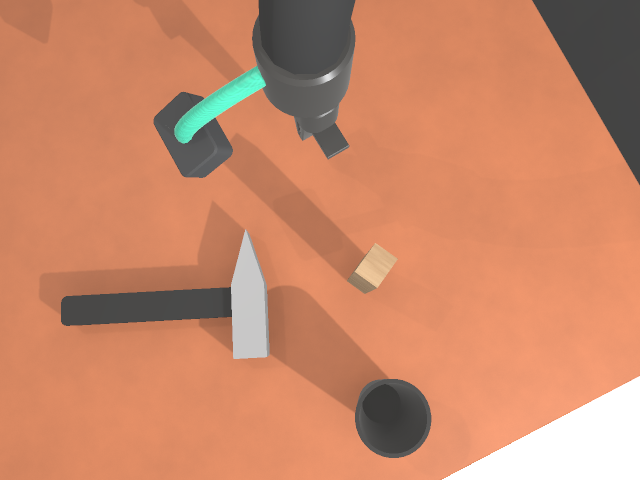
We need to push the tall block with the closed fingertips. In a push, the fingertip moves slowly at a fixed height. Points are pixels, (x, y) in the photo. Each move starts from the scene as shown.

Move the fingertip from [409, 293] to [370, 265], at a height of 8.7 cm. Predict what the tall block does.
It starts to tip over.

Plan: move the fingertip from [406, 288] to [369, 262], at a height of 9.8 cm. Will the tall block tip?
Yes.
